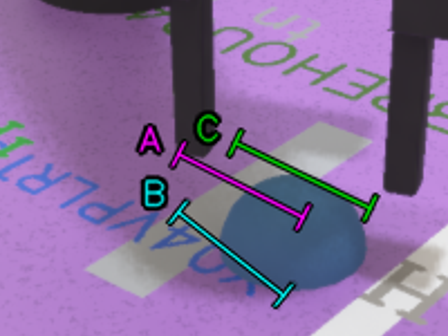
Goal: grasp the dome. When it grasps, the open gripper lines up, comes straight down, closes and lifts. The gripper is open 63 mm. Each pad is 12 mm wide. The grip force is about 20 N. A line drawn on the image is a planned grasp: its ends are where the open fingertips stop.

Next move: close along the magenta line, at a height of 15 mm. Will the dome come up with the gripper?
No
